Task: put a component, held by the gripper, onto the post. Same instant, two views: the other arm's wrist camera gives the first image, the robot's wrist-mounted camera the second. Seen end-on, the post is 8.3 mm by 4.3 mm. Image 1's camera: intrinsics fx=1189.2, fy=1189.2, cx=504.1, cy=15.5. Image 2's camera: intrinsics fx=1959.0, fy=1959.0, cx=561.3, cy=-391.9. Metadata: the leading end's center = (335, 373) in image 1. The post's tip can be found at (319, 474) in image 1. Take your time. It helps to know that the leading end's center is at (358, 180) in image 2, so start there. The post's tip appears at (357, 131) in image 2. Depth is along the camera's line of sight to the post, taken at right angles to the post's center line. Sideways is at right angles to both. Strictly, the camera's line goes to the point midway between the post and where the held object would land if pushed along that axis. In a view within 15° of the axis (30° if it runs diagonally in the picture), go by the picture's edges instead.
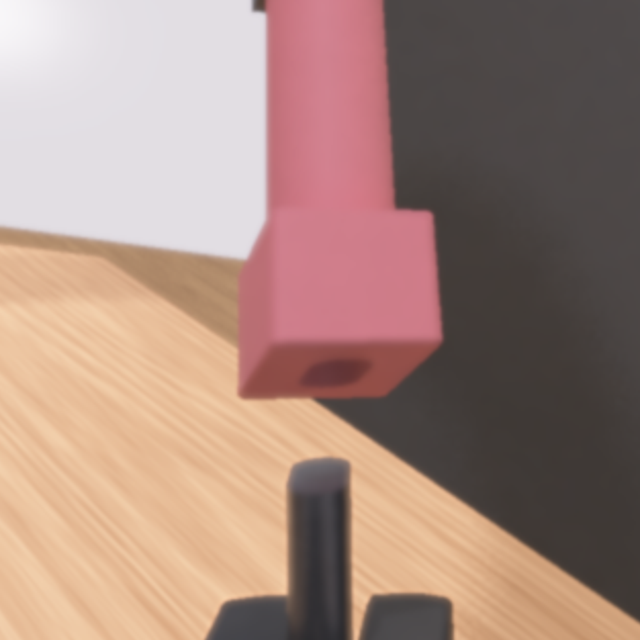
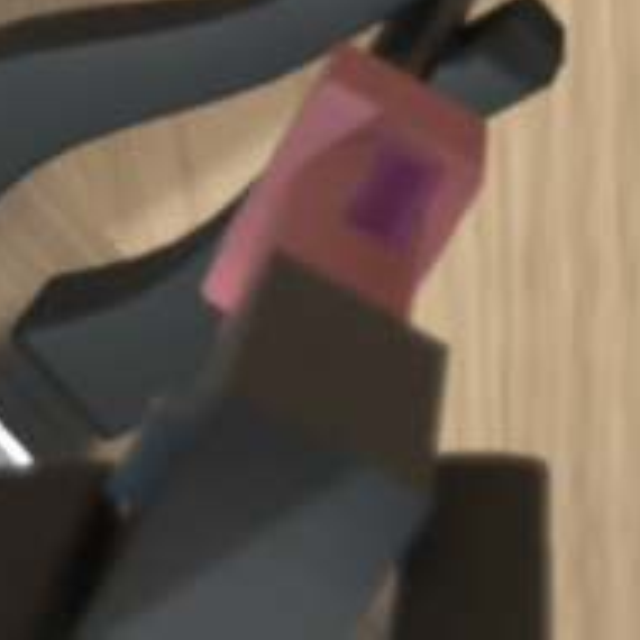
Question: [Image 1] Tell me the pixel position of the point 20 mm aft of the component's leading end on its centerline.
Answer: (327, 125)

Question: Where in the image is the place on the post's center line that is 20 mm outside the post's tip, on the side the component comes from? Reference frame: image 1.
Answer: (315, 190)

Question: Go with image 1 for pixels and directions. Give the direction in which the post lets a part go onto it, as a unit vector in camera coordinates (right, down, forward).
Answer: [0.03, 1.00, -0.07]

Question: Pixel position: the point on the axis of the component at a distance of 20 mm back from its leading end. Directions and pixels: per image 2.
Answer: (325, 298)

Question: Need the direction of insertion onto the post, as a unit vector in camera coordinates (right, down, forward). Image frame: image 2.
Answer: [0.27, -0.37, 0.89]

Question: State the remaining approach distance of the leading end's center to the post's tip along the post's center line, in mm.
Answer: 6.4 mm

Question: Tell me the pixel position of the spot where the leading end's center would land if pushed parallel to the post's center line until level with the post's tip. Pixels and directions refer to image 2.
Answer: (391, 124)

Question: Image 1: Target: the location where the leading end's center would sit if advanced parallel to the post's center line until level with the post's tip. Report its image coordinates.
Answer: (336, 462)

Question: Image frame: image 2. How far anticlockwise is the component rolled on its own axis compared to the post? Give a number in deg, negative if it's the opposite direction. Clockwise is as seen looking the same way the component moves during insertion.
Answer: 16

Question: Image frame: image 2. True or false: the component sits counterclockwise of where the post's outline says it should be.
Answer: True.

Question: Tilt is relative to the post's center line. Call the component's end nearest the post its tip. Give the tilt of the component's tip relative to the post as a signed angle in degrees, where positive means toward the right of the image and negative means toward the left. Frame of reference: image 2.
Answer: -5°

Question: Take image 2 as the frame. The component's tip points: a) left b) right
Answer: a

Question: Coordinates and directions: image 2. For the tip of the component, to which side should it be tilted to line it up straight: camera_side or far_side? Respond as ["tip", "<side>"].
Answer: ["tip", "camera_side"]

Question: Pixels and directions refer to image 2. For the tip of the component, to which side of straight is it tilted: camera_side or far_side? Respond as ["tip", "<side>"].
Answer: ["tip", "far_side"]

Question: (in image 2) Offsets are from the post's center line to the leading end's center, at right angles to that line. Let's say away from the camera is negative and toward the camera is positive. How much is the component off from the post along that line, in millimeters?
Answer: +2.2 mm

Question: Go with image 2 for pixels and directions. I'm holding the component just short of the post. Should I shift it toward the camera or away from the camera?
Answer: I should shift it away from the camera.

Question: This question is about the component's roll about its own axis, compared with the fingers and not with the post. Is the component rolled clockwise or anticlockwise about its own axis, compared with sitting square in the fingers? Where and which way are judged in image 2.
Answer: Clockwise
